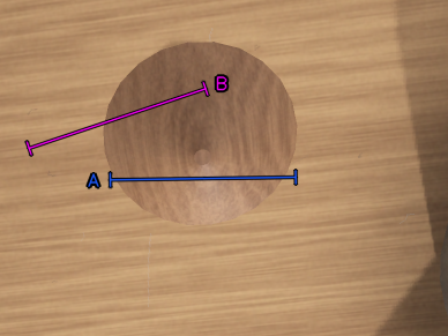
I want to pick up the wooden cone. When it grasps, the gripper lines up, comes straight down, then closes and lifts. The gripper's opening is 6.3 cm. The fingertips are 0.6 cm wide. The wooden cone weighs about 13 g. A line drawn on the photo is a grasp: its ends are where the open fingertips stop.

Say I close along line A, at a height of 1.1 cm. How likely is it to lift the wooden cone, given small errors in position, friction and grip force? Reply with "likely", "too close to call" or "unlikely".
unlikely
